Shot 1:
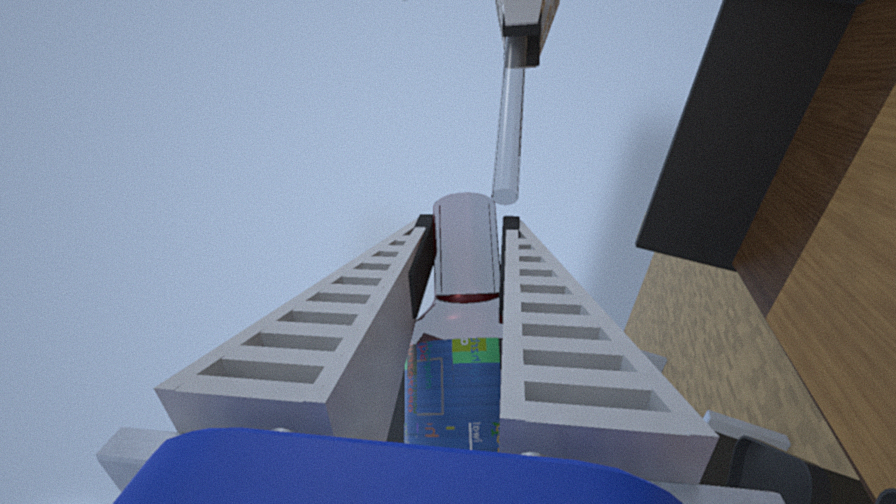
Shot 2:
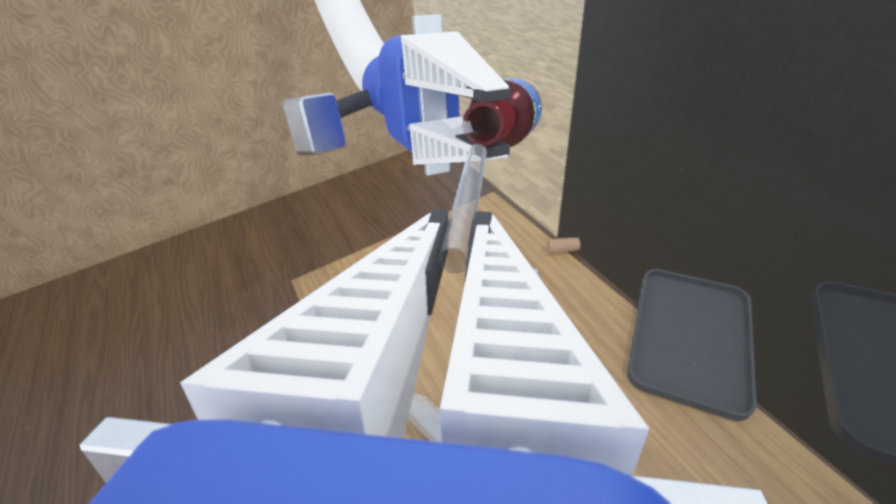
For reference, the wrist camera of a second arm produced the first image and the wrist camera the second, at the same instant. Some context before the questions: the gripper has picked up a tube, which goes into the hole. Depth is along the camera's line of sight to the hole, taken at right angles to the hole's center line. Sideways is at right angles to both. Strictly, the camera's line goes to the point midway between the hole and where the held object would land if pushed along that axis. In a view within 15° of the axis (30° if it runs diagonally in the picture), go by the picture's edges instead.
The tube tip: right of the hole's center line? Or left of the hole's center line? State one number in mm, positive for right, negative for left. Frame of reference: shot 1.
13.7

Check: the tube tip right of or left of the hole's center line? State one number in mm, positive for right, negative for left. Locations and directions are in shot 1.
13.7

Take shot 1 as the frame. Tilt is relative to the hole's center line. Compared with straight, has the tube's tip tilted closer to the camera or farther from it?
Closer to the camera.

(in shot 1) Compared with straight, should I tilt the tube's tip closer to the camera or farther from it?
Farther from the camera.

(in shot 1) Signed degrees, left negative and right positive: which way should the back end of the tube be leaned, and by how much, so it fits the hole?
-8°

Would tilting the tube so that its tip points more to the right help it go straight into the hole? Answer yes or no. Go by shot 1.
yes

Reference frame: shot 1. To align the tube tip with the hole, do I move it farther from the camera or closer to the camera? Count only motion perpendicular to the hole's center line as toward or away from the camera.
Farther

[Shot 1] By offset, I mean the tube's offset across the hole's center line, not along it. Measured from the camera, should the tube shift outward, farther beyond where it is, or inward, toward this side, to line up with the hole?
Outward
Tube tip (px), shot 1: (504, 197)
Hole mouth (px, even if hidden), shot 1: (464, 206)
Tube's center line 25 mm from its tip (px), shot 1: (508, 141)
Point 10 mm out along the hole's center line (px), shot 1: (463, 180)
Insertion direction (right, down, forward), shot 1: [0.03, 0.94, -0.35]
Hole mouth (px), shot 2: (482, 124)
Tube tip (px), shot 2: (477, 153)
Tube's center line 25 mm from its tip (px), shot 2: (473, 170)
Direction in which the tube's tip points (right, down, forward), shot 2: [0.13, -0.51, 0.85]
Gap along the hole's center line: 1.2 mm
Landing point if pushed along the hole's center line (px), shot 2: (478, 152)
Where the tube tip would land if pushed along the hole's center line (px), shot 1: (505, 200)
